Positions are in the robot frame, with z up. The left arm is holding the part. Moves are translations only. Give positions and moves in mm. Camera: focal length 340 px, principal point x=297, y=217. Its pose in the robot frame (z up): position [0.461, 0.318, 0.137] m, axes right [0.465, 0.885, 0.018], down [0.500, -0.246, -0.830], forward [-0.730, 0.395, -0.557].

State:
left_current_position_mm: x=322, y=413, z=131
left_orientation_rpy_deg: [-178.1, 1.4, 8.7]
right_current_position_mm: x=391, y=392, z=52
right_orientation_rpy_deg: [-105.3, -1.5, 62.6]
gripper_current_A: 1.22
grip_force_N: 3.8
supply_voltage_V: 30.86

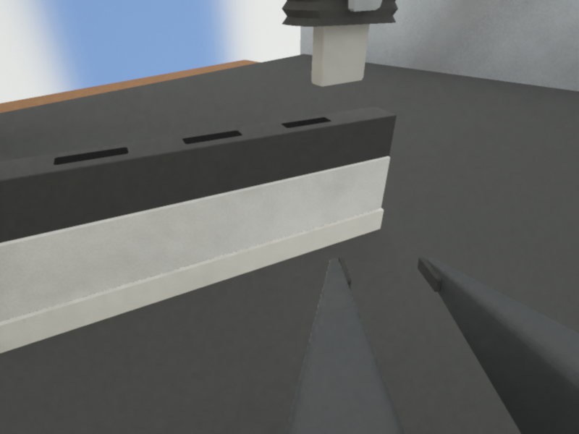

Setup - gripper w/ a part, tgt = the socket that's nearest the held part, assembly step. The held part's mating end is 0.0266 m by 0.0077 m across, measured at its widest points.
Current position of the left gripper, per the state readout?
x=322, y=413, z=131
